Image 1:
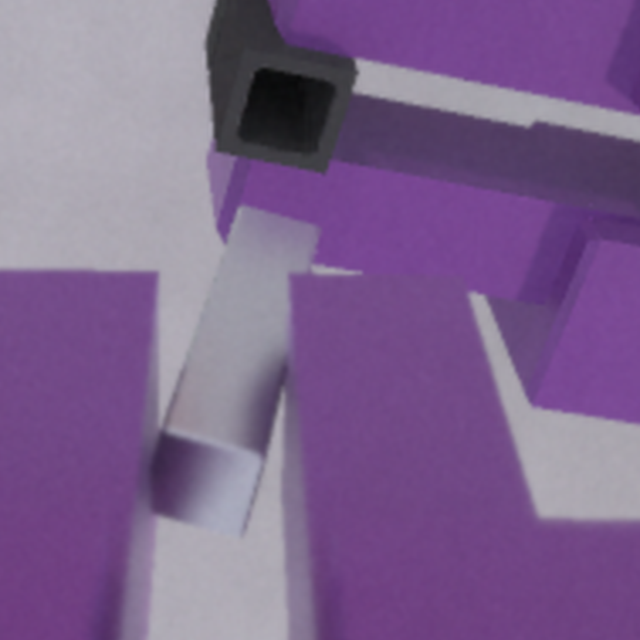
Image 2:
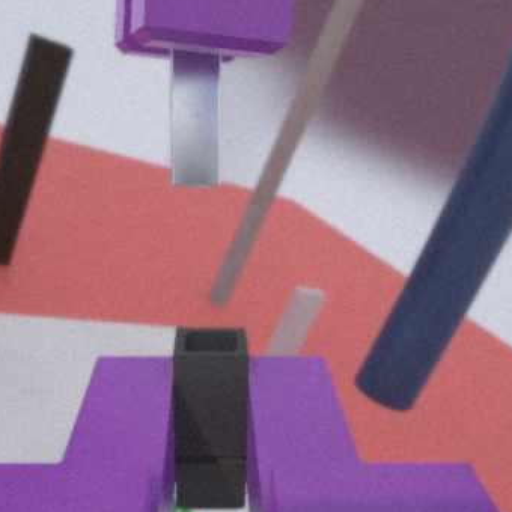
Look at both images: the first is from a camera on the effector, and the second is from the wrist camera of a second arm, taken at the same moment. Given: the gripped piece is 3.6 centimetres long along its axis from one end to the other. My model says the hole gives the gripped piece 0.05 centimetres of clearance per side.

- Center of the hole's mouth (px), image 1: x=286, y=112
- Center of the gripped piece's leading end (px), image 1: x=270, y=250
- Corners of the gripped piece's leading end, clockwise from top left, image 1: x=239, y=203, x=322, y=226, x=301, y=297, x=221, y=274
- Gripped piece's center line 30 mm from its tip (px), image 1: x=216, y=437
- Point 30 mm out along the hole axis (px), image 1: x=314, y=261
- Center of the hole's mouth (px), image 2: x=210, y=340
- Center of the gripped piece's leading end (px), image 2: x=195, y=186
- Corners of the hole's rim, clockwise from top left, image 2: x=185, y=330, x=235, y=330, x=237, y=350, x=183, y=350
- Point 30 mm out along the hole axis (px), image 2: x=210, y=159
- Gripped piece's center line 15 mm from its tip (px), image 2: x=195, y=88
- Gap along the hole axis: 25 mm
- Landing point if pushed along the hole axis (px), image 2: x=197, y=333
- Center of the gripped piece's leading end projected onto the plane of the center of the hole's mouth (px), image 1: x=252, y=126

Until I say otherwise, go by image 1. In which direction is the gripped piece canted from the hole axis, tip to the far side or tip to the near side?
Far side

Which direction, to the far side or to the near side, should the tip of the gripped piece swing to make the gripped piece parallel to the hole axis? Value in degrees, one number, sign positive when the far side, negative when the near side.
-5

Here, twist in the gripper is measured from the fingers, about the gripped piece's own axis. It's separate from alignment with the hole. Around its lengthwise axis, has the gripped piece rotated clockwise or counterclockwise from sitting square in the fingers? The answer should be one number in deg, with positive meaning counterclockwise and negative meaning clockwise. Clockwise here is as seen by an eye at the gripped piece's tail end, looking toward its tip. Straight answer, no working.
-12

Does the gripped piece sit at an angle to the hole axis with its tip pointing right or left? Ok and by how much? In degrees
Right, 11°

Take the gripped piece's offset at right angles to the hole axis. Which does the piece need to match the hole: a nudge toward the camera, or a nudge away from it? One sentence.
It needs a nudge toward the camera.

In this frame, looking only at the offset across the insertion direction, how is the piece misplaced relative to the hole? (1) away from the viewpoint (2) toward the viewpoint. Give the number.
1

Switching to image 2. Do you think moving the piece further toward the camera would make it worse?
No

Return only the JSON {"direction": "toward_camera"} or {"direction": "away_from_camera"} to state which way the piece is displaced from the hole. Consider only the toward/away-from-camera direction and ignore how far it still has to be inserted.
{"direction": "away_from_camera"}
